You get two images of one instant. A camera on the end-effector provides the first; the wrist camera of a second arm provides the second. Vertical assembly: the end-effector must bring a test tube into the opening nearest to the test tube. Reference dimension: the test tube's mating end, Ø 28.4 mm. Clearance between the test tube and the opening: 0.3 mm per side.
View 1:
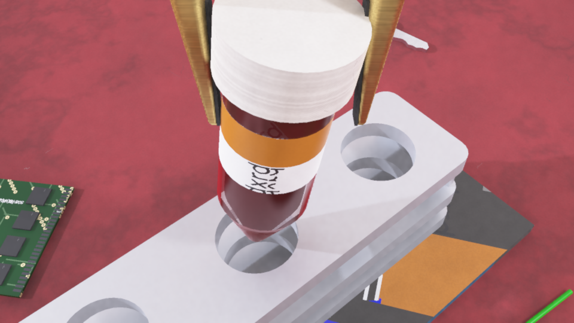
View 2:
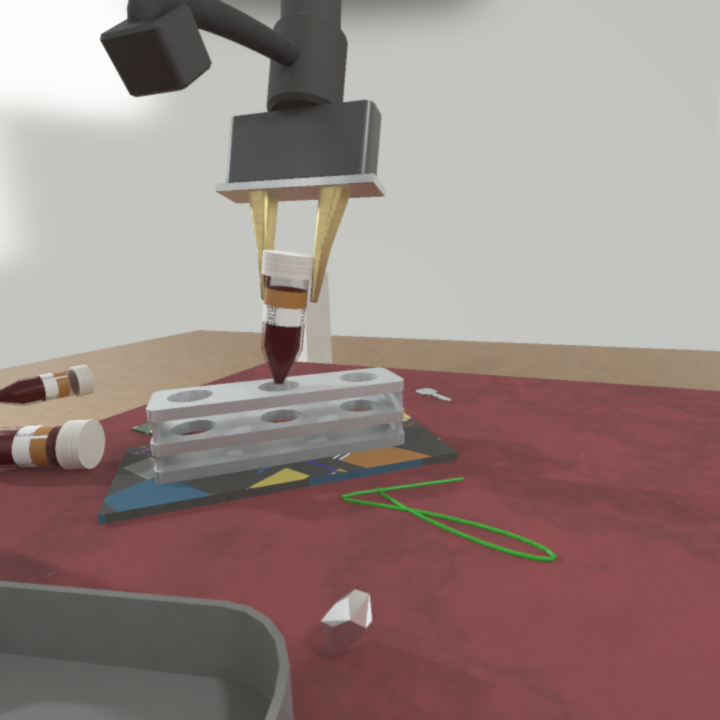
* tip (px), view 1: (256, 232)
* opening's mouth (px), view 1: (256, 235)
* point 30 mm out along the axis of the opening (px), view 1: (248, 184)
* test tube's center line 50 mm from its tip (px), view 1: (272, 139)
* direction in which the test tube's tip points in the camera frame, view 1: [-0.13, 0.61, 0.78]
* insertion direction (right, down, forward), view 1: [0.04, 0.62, 0.78]
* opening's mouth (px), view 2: (279, 385)
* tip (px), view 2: (278, 383)
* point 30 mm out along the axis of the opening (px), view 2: (276, 343)
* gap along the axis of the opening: 1.6 mm
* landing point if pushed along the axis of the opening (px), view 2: (279, 385)
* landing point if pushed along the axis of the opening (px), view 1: (256, 235)
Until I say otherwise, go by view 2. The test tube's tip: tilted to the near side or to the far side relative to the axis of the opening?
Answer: far side
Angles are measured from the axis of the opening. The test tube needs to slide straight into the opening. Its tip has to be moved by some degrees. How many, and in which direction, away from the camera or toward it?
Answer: 5 degrees, toward the camera.
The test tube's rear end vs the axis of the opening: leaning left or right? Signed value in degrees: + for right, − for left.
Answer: 8
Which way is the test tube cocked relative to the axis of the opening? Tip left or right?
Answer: left
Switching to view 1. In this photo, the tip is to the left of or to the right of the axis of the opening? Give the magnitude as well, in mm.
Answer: 0.0 mm
